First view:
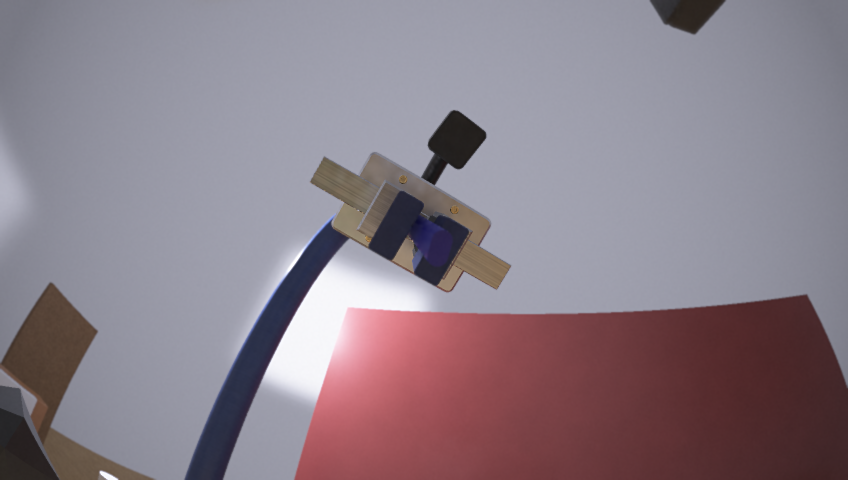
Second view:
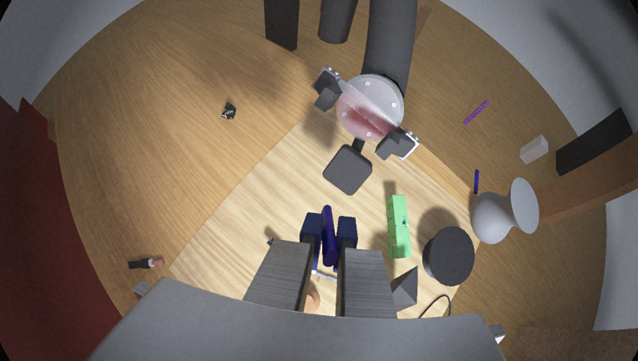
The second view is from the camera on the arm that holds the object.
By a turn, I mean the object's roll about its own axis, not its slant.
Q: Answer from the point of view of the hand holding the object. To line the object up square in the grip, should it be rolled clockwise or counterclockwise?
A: Counterclockwise
